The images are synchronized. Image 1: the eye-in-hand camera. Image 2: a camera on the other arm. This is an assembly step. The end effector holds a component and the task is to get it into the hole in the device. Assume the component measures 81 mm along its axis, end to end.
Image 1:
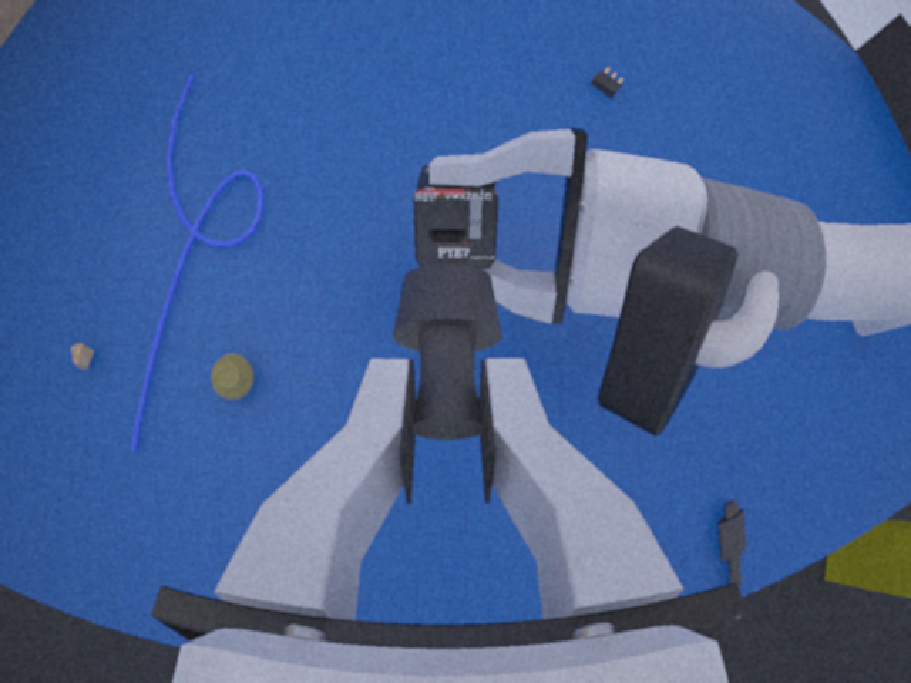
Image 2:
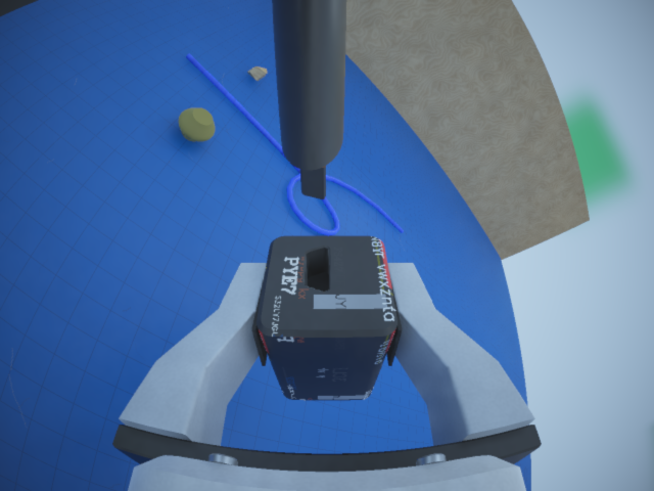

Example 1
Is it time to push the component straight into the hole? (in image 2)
Yes. It's lined up and straight, so slide it straight in.
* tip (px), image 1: [447, 264]
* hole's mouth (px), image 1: [447, 236]
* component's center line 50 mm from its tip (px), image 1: [447, 344]
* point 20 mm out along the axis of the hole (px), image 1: [447, 255]
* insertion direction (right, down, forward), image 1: [-0.02, -0.58, 0.81]
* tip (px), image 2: [314, 181]
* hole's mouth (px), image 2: [317, 267]
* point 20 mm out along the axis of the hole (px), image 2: [315, 210]
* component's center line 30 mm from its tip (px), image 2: [311, 40]
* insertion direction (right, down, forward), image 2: [0.00, 0.72, 0.70]
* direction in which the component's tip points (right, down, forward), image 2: [0.00, 0.72, 0.70]
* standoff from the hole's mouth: 28 mm
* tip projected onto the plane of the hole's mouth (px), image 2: [317, 267]
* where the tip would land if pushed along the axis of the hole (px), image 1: [447, 236]
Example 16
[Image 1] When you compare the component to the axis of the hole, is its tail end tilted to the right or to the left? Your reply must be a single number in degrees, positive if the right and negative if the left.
0.0
